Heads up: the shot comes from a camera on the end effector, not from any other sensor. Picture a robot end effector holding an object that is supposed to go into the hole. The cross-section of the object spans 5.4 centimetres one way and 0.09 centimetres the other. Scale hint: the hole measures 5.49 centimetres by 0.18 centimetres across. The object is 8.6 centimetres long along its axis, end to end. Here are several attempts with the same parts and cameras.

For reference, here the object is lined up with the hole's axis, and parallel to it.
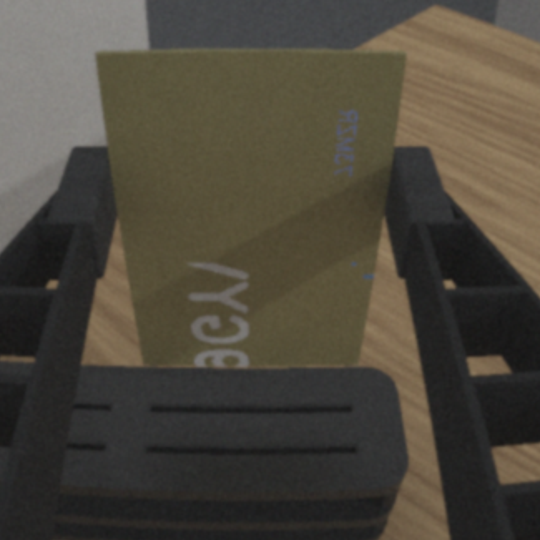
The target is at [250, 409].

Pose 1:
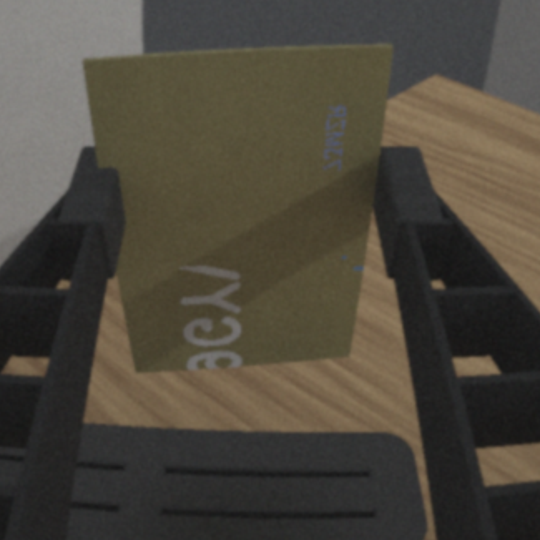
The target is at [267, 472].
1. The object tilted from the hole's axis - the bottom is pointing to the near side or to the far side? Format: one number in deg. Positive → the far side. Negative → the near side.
6

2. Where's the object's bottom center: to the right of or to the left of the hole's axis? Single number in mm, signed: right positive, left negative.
-9

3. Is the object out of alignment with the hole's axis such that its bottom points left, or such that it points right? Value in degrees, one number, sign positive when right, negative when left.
2

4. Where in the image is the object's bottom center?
[243, 365]

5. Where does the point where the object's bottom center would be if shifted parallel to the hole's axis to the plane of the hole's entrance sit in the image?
[239, 434]

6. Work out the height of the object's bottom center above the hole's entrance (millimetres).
29

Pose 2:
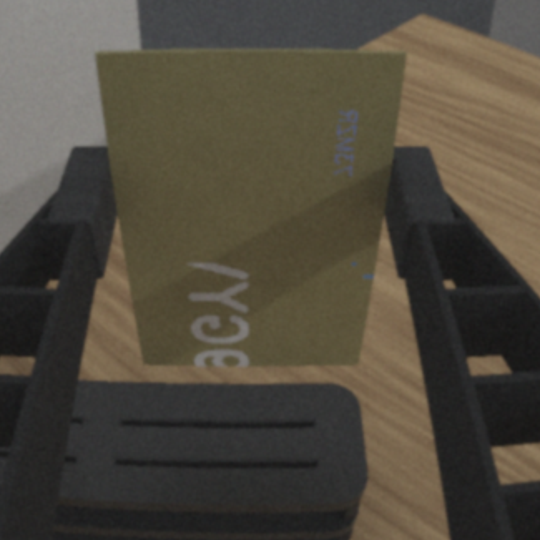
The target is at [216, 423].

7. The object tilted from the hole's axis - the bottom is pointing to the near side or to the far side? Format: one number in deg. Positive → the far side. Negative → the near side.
0

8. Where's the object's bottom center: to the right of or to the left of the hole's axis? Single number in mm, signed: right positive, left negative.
10

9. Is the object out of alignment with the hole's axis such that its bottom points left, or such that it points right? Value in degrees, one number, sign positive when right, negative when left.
0

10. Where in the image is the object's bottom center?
[250, 365]

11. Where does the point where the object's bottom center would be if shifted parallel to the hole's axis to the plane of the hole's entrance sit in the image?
[250, 425]

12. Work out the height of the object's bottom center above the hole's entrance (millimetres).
28

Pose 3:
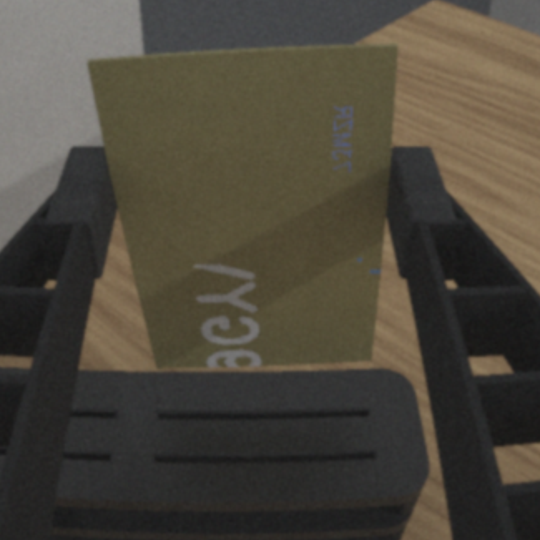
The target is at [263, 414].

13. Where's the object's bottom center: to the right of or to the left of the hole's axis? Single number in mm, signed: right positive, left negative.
0

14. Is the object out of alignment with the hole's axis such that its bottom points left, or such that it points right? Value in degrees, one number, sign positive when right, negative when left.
3

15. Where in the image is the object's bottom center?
[263, 365]

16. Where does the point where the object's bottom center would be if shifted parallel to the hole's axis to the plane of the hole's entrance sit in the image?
[262, 395]

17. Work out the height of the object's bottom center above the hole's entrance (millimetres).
13
